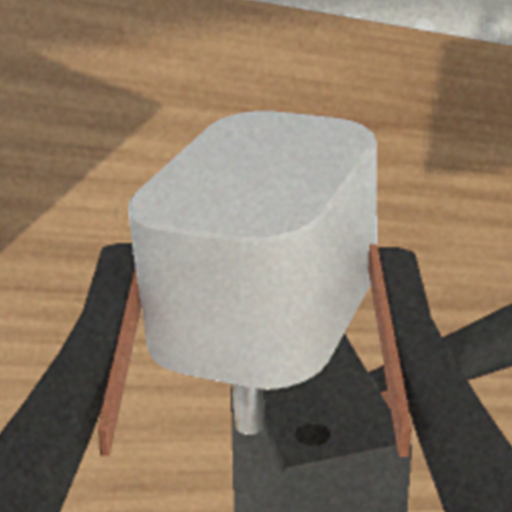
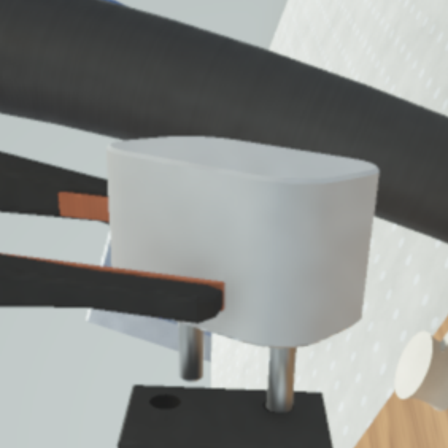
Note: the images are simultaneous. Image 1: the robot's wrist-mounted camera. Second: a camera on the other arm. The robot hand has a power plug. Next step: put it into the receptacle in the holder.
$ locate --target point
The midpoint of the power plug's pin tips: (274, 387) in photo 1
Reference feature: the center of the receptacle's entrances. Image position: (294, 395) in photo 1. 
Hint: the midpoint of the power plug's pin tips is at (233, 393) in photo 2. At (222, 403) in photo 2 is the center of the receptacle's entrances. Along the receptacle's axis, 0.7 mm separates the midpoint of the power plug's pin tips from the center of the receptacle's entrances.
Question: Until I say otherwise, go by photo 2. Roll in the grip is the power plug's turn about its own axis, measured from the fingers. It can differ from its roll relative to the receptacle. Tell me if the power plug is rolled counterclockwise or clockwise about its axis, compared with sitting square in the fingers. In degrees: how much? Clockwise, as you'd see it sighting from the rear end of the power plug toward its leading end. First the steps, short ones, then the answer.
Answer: Across its leading end, its midline runs from (182, 375) to (289, 413)
Square in the fingers, that would run from (169, 383) to (299, 403)
So it's rolled about 22° clockwise
Answer: 22° clockwise
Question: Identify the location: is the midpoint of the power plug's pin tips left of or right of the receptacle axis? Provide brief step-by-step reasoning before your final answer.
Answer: Leading end at (233, 393), receptacle at (222, 403)
Gap along the axis ≈ 0.7 mm
Pushed straight in, it lands at (233, 396)
Its miss has a component of 11.1 px right
Scale that way ≈ 5.9 px/mm
Offset = 11.1 / 5.9 = 1.9 mm
Answer: Right
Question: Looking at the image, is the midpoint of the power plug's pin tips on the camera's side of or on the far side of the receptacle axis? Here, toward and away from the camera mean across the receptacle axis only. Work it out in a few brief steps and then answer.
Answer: Photo 2: leading end at (233, 393), receptacle at (222, 403)
Photo 1: leading end at (274, 387), receptacle at (294, 395)
Let g be the gap along the axis, d the offset away from photo 2's camera, and s the offset to the right in photo 2
s ≈ 1.9 mm
In photo 2 it looks 1.8 mm out along the axis: 0.88 g + 0.48 d = 1.8
In photo 1 it looks -3.1 mm across the axis (right is positive): -0.96 d - 0.29 s = -3.1
Solving: g = 0.6 mm, d = 2.7 mm
Answer: Far side
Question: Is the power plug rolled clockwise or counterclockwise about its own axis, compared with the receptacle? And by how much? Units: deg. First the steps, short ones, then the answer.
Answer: Across its leading end, its midline runs from (182, 375) to (289, 413)
Matched to the receptacle, that would run from (165, 390) to (300, 395)
So it's rolled about 37° clockwise
Answer: 37° clockwise
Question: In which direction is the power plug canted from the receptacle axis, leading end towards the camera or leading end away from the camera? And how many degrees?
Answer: 3° towards
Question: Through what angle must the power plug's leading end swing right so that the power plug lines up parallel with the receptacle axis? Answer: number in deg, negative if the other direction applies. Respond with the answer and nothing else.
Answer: 0
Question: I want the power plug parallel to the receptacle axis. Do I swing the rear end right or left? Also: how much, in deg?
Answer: 0°
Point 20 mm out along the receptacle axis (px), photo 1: (295, 285)
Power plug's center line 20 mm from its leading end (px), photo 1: (266, 279)
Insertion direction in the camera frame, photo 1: [-0.02, 0.90, 0.44]
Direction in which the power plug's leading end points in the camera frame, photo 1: [0.03, 0.89, 0.46]
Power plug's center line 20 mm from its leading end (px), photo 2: (237, 278)
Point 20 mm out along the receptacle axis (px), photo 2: (225, 289)
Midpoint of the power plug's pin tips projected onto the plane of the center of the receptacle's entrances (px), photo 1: (274, 391)
